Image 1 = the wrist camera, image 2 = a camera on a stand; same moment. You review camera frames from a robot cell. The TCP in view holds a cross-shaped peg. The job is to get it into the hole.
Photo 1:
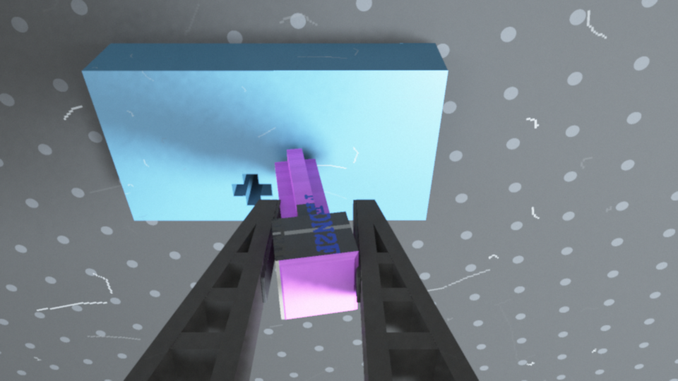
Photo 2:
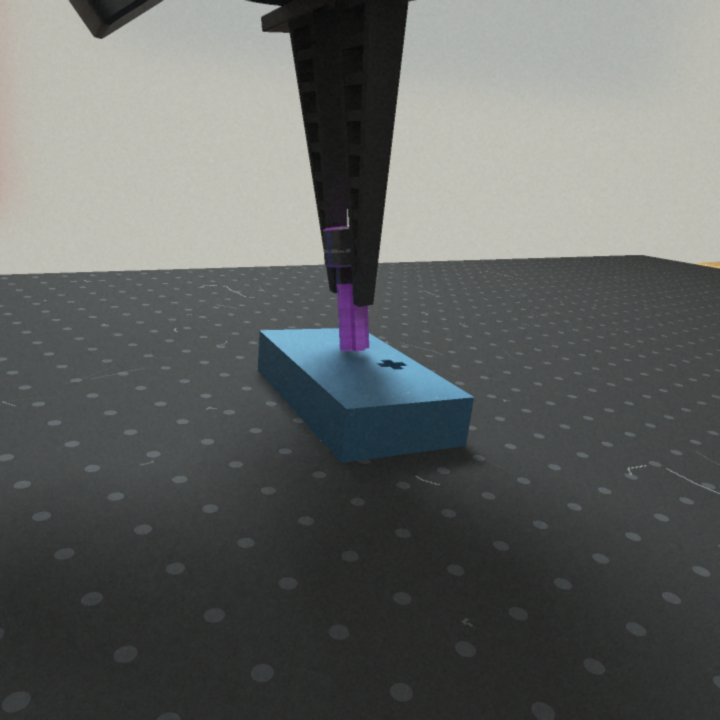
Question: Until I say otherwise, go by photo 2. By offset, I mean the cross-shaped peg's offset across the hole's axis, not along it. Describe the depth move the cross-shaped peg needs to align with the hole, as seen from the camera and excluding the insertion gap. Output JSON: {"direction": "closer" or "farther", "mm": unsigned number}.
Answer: {"direction": "closer", "mm": 6.9}
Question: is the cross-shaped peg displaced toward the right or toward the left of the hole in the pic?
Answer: toward the left
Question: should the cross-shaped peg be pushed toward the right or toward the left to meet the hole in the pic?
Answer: toward the right
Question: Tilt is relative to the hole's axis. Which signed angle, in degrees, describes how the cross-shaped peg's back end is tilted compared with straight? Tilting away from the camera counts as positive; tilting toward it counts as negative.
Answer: +7°
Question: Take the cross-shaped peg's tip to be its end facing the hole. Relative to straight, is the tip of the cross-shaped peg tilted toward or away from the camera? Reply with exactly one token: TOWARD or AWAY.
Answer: TOWARD
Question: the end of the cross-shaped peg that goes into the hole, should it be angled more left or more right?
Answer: left
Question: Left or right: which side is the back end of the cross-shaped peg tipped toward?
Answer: Left
